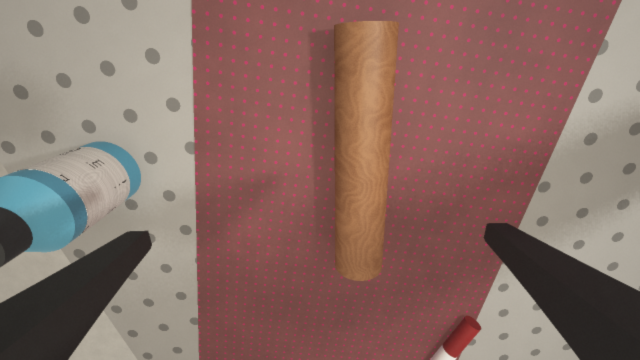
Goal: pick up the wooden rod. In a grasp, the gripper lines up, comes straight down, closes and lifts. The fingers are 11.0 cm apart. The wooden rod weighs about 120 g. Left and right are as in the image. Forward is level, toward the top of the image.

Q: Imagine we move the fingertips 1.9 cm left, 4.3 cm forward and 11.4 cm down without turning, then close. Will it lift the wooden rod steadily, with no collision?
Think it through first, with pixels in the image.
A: Open fingertips: (198, 77) and (373, 74)
Their height above the table: 1.8 cm
Way in: a finger hits the wooden rod at (379, 80).
Answer: No

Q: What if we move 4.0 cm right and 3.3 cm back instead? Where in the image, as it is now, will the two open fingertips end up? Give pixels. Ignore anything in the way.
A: (278, 313) and (572, 306)

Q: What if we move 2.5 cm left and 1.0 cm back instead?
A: (83, 263) and (407, 256)

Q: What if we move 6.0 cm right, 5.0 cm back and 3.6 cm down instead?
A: (327, 281) and (543, 276)

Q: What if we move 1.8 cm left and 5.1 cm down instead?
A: (166, 178) and (393, 174)
